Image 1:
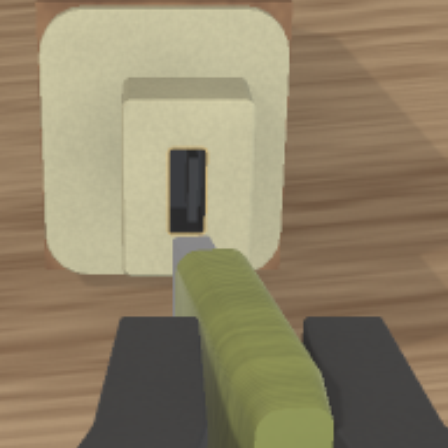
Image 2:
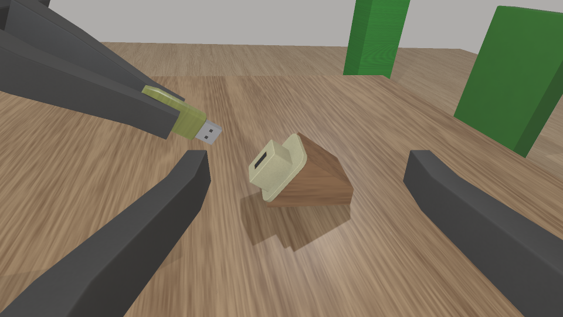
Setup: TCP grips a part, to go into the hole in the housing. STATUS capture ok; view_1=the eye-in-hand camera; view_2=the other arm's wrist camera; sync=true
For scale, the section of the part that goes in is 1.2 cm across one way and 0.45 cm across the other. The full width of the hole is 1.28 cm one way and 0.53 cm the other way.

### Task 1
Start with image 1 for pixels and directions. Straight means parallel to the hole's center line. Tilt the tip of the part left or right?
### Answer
Right

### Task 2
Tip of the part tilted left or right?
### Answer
Left

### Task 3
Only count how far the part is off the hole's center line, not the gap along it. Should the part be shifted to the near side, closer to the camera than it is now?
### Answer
Yes

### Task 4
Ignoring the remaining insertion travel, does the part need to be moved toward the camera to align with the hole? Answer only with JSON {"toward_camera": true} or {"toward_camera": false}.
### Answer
{"toward_camera": true}

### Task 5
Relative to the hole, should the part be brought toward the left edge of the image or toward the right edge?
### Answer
It should be brought toward the right edge.

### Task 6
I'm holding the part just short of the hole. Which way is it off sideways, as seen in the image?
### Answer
Left.

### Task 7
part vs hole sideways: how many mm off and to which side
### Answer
1 mm, left
